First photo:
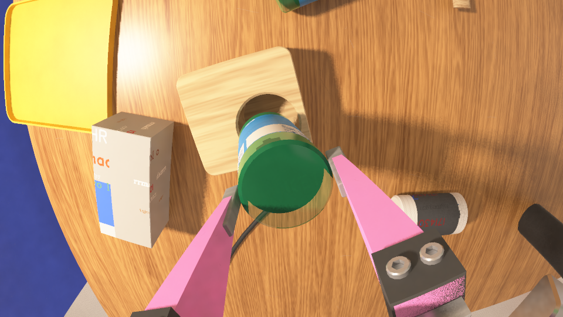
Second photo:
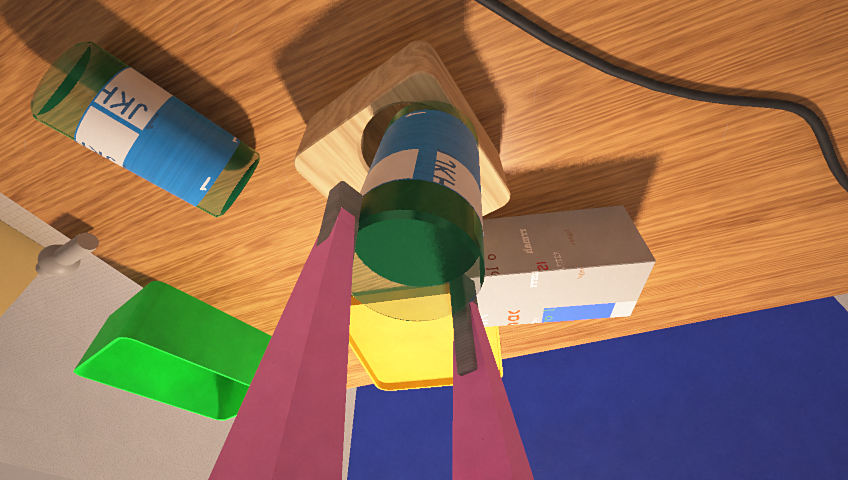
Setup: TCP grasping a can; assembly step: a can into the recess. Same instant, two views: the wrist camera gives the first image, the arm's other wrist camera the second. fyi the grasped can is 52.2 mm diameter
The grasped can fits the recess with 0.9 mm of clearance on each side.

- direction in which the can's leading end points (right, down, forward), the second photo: [0.11, -0.62, 0.77]
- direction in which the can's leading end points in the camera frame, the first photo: [-0.14, -0.30, 0.94]
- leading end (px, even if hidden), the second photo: [430, 146]
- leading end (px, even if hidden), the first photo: [268, 141]
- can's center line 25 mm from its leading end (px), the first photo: [271, 148]
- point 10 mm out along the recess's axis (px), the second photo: [407, 159]
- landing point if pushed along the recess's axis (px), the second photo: [430, 142]
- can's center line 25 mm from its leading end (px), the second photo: [427, 167]
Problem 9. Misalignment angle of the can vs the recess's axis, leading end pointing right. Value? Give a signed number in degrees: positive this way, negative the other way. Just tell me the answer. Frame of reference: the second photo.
6
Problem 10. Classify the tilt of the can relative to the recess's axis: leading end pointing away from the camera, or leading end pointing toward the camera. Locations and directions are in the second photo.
away
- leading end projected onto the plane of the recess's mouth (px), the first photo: [268, 139]
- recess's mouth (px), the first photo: [268, 124]
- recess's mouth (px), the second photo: [407, 150]
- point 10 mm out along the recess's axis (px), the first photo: [267, 127]
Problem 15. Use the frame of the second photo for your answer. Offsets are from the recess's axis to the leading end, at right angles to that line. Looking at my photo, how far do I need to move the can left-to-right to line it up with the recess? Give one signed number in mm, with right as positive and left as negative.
-13 mm
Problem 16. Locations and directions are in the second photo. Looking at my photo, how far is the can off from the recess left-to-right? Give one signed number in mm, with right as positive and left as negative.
+13 mm
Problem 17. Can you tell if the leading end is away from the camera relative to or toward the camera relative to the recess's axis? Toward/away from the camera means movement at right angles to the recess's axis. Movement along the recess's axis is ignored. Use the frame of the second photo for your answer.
toward
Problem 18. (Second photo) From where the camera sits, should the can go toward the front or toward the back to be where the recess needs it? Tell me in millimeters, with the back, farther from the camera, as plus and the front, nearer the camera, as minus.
+4 mm
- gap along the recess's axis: 4 mm
